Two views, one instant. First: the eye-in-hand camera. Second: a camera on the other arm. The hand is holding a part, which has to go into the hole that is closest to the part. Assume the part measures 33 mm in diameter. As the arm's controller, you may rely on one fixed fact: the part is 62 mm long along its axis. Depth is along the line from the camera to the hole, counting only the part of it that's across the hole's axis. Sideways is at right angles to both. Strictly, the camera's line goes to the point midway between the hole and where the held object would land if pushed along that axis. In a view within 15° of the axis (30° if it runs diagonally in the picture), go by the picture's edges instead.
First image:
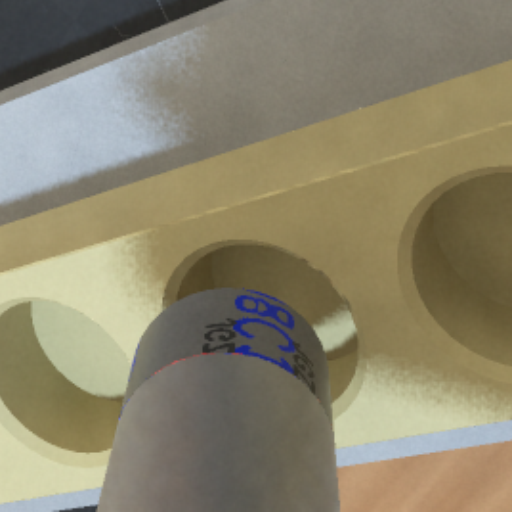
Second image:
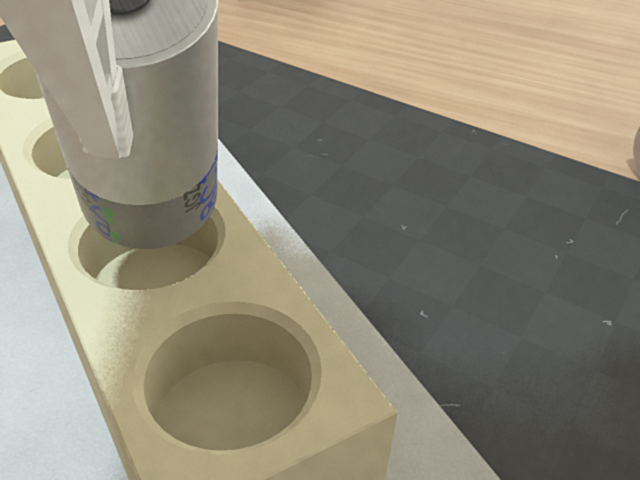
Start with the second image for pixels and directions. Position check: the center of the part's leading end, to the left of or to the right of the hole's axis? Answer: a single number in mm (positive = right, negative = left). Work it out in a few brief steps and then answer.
Tip at (149, 189), hole at (147, 234)
Gap along the axis ≈ 14.6 mm
Pushed straight in, it lands at (156, 234)
Its miss has a component of 8.6 px right
Scale that way ≈ 3.99 px/mm
Offset = 8.6 / 3.99 = 2.2 mm
So: 2.2

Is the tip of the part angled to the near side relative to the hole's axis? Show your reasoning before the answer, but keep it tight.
If it were straight, the part would be seen about 53° from end-on
It's seen about 33° from end-on
Its rear end leans 53 - 33 = 20° to the near side, so its tip points to the far side
So: No
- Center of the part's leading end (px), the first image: (230, 376)
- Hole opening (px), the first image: (260, 338)
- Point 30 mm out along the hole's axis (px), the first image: (192, 446)
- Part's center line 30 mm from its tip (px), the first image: (221, 497)
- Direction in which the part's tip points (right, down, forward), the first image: [0.01, -0.26, 0.97]
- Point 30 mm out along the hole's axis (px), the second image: (130, 136)
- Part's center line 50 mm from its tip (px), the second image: (125, 39)
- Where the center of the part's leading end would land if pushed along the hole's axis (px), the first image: (261, 327)
